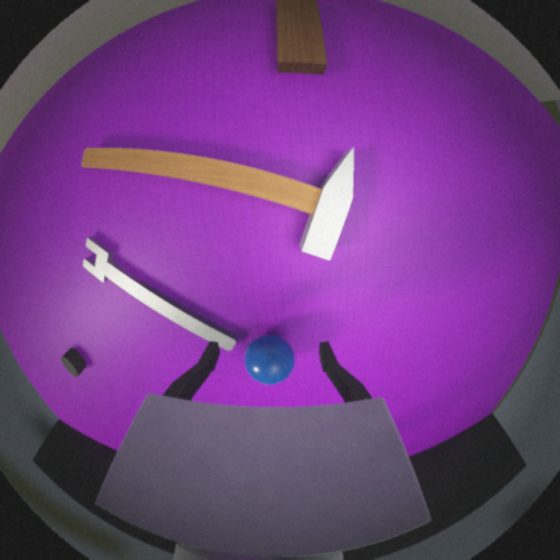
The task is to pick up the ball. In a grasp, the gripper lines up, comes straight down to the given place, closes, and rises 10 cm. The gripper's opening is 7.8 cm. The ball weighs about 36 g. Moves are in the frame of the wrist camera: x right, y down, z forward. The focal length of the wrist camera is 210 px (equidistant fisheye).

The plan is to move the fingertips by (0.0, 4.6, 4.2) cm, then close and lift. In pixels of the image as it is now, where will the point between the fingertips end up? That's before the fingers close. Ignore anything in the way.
(271, 377)

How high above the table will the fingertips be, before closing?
2.5 cm

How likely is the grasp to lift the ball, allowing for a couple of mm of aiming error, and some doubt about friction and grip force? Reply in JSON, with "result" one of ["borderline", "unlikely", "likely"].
{"result": "unlikely"}
